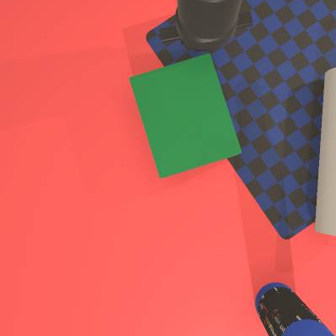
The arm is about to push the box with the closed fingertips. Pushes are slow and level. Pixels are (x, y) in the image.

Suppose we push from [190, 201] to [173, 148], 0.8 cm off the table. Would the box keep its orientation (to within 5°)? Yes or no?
No

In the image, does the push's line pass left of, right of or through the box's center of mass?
Left of it

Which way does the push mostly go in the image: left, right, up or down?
up
